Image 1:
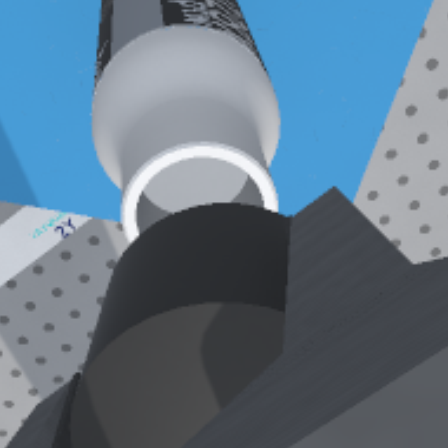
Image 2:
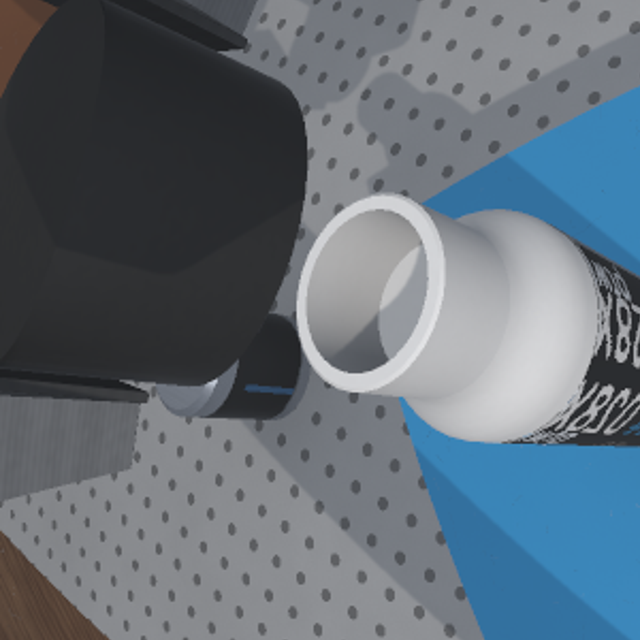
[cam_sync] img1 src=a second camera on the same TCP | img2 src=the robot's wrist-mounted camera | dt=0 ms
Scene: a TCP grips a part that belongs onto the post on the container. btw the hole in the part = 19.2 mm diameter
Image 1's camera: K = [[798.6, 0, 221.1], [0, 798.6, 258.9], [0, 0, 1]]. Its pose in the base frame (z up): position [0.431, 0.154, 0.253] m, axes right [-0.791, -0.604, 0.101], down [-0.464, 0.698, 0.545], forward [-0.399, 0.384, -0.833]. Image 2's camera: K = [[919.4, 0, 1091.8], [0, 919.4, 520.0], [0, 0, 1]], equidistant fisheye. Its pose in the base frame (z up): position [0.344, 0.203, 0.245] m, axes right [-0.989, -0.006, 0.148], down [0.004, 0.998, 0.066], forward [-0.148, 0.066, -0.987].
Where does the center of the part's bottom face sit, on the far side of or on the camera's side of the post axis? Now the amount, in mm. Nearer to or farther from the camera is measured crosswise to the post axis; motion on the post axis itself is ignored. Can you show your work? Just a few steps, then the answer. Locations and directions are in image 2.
Image 2: leading end at (217, 229), post at (364, 290)
Image 1: leading end at (226, 313), post at (200, 215)
Let g be the gap along the axis, d the offset away from image 2's camera, and s the offset downward in image 2
s ≈ -1.4 mm
In image 2 it looks 13.2 mm out along the axis: 0.62 g + 0.78 d + 0.01 s = 13.2
In image 1 it looks 9.4 mm out along the axis: 0.5 g - 0.76 d + 0.42 s = 9.4
Solving: g = 20.7 mm, d = 0.5 mm
Final answer: Far side, 0.5 mm
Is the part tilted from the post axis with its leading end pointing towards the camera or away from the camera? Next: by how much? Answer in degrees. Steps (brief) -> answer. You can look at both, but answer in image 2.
Leading end at (217, 229)
10 mm back along its center line: (113, 200)
If it were straight, that would be at (124, 201)
The difference has a component of 12.7 px away from the camera
At about 7.46 px/mm, that's 12.7 / 7.46 = 1.7 mm
Its tail end leans asin(1.7 / 10) = 10° that way, so its leading end points towards the camera
Final answer: Towards, 10 degrees
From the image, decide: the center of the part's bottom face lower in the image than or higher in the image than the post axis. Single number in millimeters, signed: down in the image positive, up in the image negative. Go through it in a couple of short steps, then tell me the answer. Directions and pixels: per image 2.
Leading end at (217, 229), post at (364, 290)
Gap along the axis ≈ 20.6 mm
Pushed straight on, it lands at (364, 274)
Its miss has a component of 15.7 px up in the image
Scale that way ≈ 11.27 px/mm
Offset = 15.7 / 11.27 = 1.4 mm
Final answer: -1.4
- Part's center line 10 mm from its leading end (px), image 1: (225, 374)
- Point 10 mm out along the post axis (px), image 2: (298, 272)
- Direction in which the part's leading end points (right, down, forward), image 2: [0.02, -0.03, 1.00]
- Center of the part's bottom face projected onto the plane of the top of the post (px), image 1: (207, 205)
